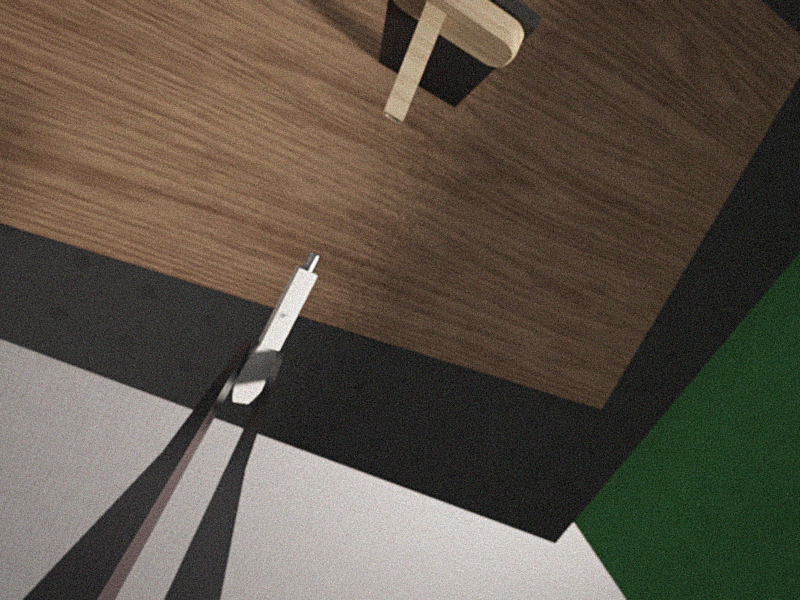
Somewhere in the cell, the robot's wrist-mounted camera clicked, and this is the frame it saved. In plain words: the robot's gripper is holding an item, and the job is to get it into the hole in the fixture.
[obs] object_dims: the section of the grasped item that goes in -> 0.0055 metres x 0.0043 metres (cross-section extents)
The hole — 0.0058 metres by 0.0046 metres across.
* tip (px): [315, 253]
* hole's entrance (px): [392, 118]
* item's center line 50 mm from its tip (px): [268, 346]
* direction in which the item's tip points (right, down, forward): [0.48, -0.87, -0.10]
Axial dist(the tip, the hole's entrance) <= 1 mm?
no
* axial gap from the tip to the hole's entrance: 68.0 mm
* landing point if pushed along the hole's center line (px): [372, 104]
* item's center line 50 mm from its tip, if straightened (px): [279, 347]
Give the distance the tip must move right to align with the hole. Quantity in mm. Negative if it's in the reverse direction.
9.7
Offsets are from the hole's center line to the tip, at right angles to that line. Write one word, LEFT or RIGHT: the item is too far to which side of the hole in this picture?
LEFT
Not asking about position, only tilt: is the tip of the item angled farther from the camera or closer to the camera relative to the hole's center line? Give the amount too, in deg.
farther, 4 degrees
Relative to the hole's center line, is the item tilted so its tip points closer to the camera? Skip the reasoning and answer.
no
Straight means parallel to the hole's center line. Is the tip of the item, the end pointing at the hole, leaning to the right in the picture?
Yes
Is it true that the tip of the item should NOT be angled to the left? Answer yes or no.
no
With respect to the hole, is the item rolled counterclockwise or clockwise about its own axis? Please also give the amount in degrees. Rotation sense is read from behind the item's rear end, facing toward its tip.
Unclear from this view: probably between 43 degrees clockwise and 5 degrees clockwise. I'd look again from closer, or from another side.
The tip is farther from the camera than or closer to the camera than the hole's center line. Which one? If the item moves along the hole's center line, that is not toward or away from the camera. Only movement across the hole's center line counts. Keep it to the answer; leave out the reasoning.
closer
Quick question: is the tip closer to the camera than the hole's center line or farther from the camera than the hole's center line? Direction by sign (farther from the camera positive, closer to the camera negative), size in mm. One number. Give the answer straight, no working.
-3.2
